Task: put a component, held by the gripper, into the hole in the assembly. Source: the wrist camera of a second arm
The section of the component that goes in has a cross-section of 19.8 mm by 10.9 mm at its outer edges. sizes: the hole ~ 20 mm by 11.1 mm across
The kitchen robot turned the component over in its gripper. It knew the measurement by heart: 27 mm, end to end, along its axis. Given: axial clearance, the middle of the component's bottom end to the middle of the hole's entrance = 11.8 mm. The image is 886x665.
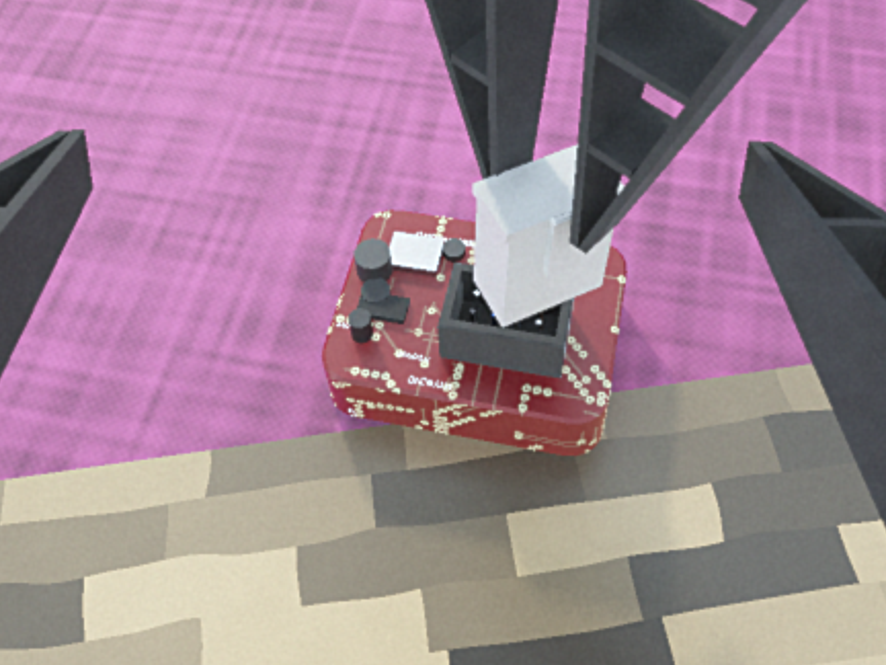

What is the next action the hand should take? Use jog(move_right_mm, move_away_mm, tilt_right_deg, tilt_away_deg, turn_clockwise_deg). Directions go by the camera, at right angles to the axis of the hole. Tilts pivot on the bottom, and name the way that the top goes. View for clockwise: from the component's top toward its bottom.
jog(-5.3, 3.3, -2, -1, 38)
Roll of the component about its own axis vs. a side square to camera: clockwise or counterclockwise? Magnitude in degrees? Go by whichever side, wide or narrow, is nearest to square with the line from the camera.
35° counterclockwise
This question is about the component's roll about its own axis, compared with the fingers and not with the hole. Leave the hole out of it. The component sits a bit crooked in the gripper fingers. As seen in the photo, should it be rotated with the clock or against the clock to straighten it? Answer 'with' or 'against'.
against
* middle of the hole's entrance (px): (507, 302)
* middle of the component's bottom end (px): (537, 283)
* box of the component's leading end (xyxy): [473, 241, 601, 328]
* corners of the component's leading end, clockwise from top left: (473, 280), (570, 241), (601, 286), (502, 328)
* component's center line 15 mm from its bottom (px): (543, 232)
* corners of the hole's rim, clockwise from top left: (461, 270), (564, 287), (555, 336), (449, 318)
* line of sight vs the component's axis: 35°
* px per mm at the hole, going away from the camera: 4.5
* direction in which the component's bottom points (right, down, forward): [-0.01, 0.62, 0.78]
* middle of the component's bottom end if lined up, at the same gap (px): (508, 267)
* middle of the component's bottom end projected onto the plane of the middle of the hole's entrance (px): (535, 319)
